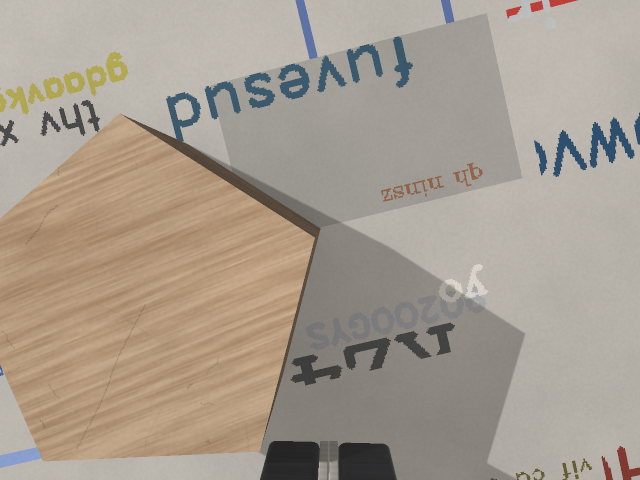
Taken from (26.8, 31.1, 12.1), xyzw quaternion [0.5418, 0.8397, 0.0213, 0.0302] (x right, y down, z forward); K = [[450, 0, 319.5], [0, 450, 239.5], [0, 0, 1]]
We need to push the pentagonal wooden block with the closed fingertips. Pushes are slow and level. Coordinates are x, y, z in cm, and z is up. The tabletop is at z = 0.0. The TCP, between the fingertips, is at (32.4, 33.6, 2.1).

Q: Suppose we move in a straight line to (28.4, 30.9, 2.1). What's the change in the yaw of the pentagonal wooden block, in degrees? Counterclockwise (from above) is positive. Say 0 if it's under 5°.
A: 38
